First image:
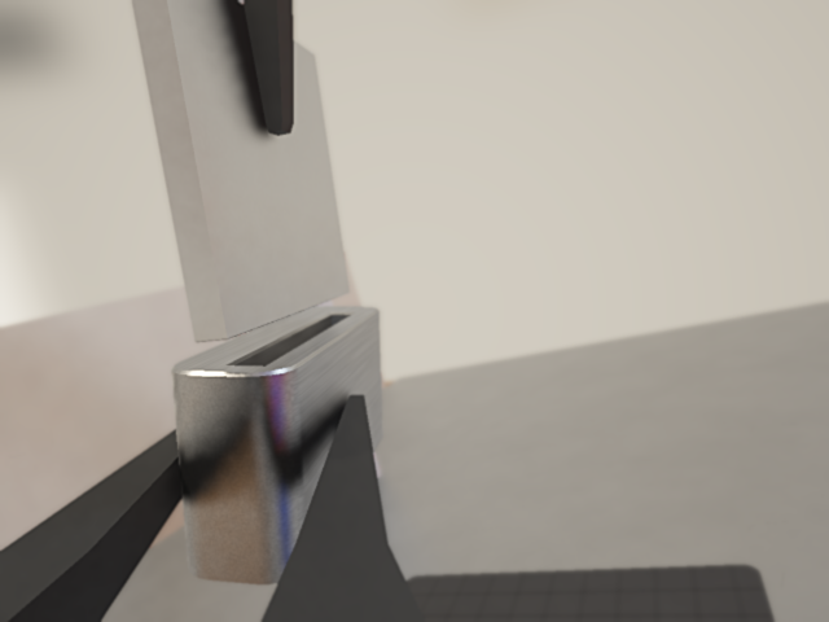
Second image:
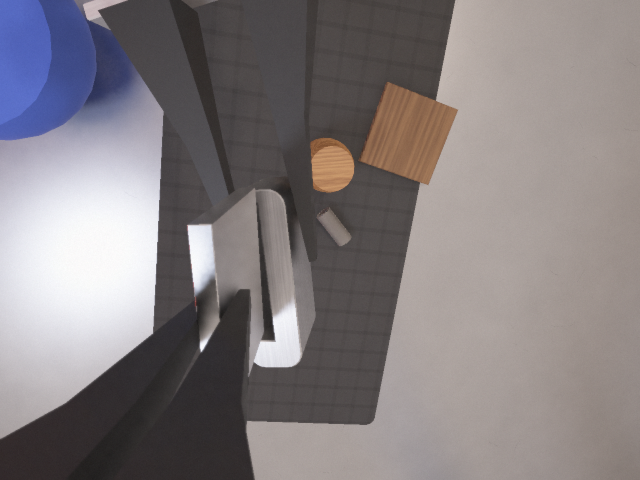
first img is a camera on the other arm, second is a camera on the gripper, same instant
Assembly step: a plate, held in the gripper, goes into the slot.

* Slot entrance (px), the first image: (305, 332)
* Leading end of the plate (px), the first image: (290, 312)
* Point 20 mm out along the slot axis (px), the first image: (300, 232)
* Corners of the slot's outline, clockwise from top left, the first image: (229, 364), (331, 312), (353, 312), (263, 365)
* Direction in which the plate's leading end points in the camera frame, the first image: [0.13, 0.98, 0.13]
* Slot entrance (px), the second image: (258, 275)
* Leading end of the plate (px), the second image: (252, 262)
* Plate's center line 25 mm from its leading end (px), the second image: (236, 289)
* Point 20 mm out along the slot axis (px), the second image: (241, 297)
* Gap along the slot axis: 5.3 mm
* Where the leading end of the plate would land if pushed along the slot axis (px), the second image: (256, 257)
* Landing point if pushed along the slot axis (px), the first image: (292, 339)
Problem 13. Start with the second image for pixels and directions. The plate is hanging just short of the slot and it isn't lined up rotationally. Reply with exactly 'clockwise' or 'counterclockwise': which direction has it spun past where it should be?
clockwise
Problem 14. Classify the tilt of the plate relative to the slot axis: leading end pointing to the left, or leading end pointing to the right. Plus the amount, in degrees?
Left, 7 degrees
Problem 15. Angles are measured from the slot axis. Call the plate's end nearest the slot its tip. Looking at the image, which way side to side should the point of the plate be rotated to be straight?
Right
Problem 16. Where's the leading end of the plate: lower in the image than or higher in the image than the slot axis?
Higher
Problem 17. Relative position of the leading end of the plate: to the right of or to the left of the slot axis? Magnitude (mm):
Left, 0.5 mm
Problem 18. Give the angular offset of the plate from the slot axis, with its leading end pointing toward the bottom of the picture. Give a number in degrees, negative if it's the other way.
1
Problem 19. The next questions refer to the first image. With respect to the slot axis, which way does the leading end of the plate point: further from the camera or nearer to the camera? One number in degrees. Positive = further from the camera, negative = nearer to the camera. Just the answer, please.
-2
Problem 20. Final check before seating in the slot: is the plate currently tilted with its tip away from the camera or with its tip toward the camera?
It is tilted with its tip 2° toward the camera.
